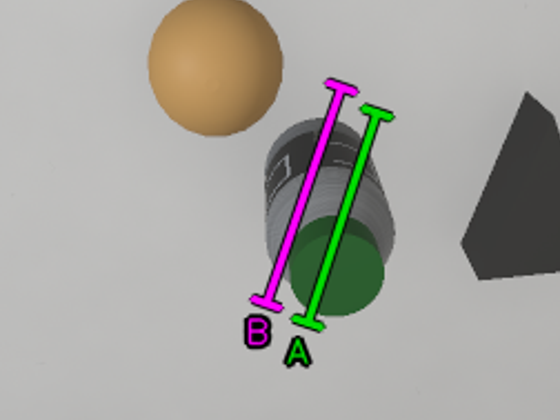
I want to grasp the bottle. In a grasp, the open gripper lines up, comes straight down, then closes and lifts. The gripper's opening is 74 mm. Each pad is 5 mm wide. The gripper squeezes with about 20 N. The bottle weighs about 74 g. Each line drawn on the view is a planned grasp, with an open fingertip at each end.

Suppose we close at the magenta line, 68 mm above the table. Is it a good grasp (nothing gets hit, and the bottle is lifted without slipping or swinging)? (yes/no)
no
